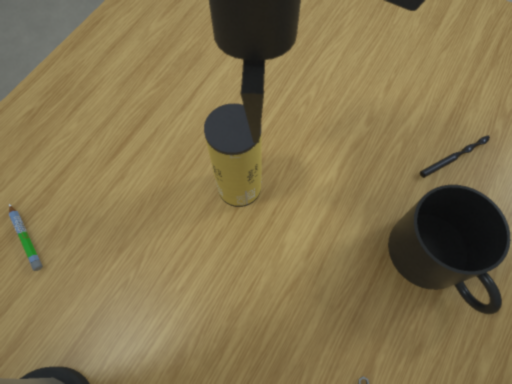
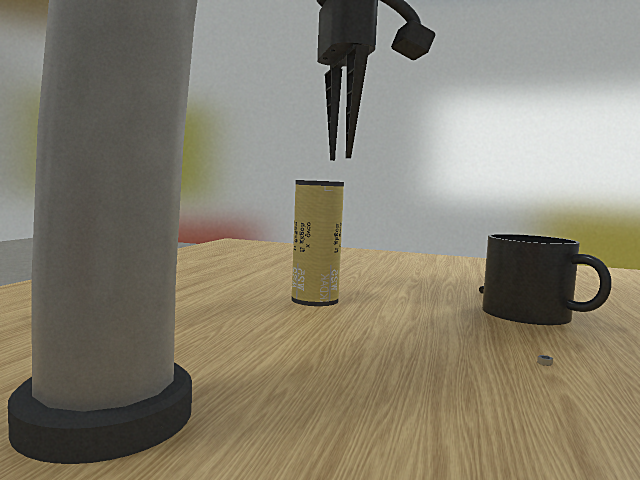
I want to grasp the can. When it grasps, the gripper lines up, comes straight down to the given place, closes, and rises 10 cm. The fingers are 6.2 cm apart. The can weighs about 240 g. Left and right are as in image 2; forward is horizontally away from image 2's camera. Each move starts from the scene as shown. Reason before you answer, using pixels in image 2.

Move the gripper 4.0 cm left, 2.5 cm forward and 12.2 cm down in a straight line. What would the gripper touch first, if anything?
Path of the gripper's tip: [340, 159] to [301, 262]
Height above the table: 15.9 cm to 3.7 cm
After 2.7 cm, a finger hits the can at [336, 181].
Answer: The can

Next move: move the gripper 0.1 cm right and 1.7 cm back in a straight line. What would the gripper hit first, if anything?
Path of the gripper's tip: [340, 159] to [341, 158]
Height above the table: 15.9 cm to 15.9 cm
Nothing is in the way.
Answer: Nothing

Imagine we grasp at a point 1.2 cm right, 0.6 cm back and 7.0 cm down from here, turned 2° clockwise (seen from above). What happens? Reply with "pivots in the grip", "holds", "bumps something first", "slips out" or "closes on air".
Open fingertips: [341, 221] and [354, 225]
Their height above the table: 8.8 cm
Way in: clear.
Between the pads: nothing. They close 0.4 cm to the side of it.
Answer: closes on air

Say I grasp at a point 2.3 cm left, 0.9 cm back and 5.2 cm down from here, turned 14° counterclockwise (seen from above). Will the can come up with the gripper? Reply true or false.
Open fingertips: [305, 204] and [330, 207]
Their height above the table: 10.7 cm
Way in: clear.
The fingers overlap it by 2.7 cm from their tips.
Width at the pads: 5.2 cm
Once gripped, the pads press on it head-on.
Weight: about 240 g
Center of mass: [317, 241], 0.2 cm horizontally from the middle of where it's gripped
The pads can hold that.
Answer: true

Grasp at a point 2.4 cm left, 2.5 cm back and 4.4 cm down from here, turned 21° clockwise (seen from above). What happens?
Open fingertips: [312, 199] and [320, 198]
Their height above the table: 11.5 cm
Way in: a finger hits the can at [319, 181].
Answer: A finger hits the can on the way in.

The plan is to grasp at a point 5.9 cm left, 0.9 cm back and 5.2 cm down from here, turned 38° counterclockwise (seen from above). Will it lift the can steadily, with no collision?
Open fingertips: [265, 202] and [306, 206]
Their height above the table: 10.7 cm
Way in: a finger hits the can at [309, 180].
Answer: No
